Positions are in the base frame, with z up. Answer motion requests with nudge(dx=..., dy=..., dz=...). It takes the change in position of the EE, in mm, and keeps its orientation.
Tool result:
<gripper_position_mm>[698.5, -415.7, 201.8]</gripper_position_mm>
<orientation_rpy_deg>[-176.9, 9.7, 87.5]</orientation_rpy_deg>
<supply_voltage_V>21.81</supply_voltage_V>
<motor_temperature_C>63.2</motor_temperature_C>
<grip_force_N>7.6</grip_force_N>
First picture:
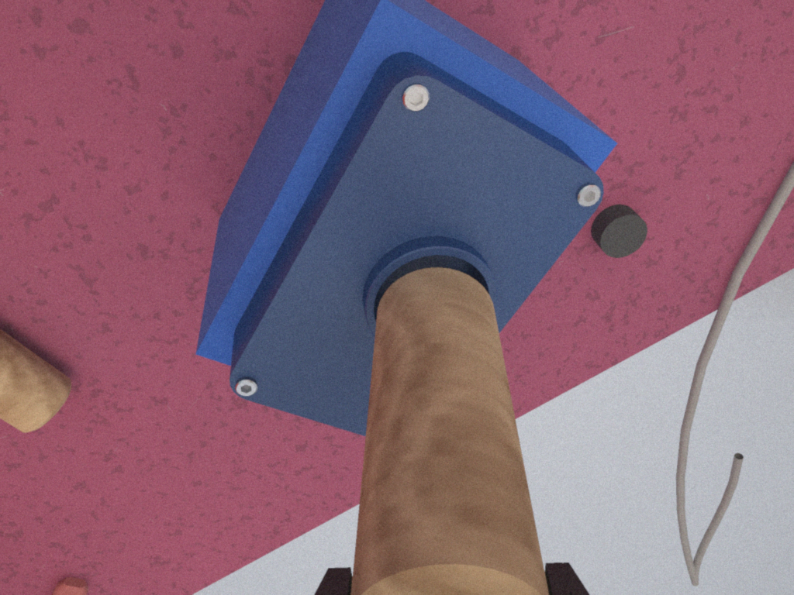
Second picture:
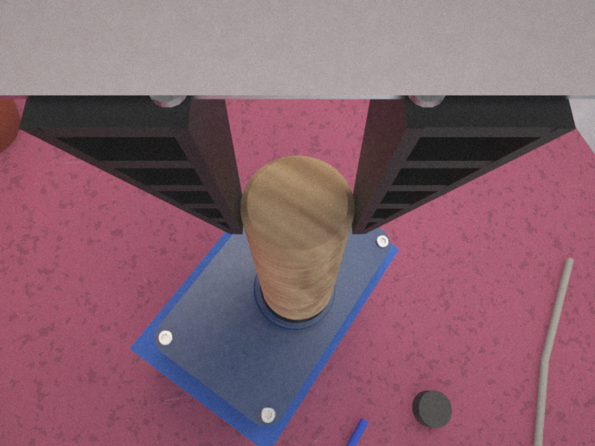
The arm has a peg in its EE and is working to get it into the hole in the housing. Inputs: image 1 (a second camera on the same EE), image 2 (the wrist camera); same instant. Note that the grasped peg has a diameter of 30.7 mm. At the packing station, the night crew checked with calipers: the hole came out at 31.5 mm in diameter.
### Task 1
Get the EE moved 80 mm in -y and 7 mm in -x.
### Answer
nudge(dx=-7.0, dy=-80.0, dz=0.0)
